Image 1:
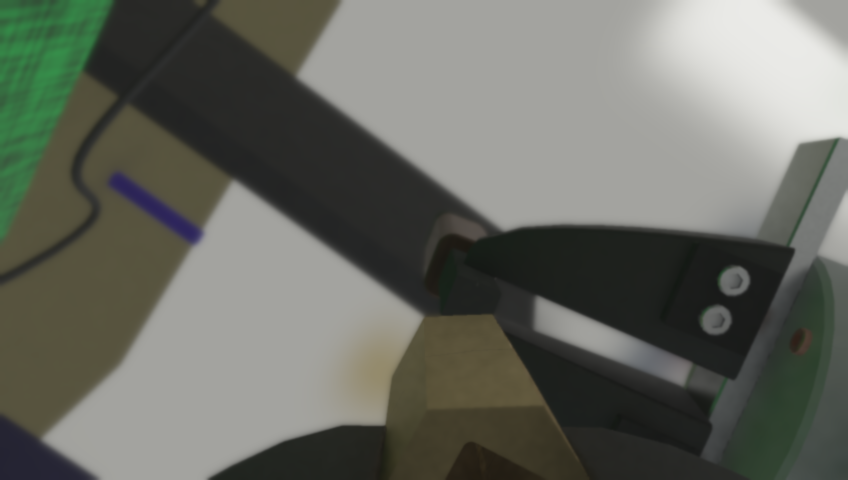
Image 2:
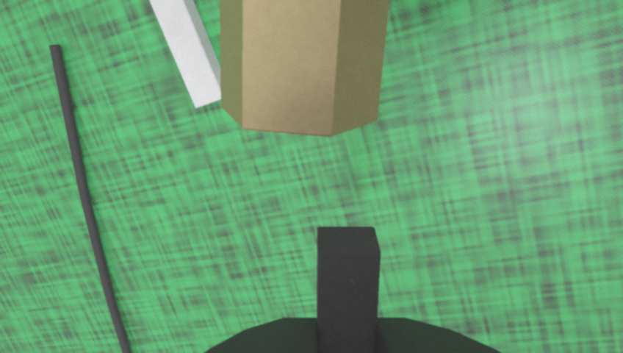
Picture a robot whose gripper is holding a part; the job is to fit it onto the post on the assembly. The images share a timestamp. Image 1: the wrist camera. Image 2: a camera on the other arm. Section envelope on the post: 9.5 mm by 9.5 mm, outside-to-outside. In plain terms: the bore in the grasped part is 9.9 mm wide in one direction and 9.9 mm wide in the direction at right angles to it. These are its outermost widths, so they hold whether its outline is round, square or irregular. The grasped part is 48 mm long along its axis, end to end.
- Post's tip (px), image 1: [471, 305]
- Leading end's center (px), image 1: [459, 373]
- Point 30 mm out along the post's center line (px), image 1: [482, 350]
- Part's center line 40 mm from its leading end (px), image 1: [480, 471]
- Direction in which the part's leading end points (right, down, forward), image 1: [-0.01, -0.09, 1.00]
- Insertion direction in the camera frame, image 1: [0.01, -0.14, 0.99]
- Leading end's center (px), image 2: [297, 115]
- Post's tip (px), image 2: [347, 239]
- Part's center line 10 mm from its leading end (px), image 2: [301, 43]
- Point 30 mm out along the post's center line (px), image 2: [353, 42]
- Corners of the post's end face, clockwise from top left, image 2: [316, 226], [374, 226], [381, 255], [317, 255]
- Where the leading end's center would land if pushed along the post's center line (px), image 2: [299, 238]
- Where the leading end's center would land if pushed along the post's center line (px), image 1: [455, 340]
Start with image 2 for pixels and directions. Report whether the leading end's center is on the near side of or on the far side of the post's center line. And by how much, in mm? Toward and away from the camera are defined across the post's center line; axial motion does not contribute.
Far side, 0.1 mm
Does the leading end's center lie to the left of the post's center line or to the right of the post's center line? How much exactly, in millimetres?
Left, 7.6 mm
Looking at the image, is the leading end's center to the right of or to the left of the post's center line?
Left
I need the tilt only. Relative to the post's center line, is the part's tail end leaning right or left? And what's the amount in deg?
Right, 3 degrees
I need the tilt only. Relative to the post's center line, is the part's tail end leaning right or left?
Right
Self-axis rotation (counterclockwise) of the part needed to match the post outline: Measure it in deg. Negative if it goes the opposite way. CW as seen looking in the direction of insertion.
+7
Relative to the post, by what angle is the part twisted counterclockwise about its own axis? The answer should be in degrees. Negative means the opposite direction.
-7
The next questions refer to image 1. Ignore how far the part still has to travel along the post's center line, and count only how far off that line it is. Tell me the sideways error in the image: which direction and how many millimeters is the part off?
Left, 3.0 mm
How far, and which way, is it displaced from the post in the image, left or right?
3.0 mm left
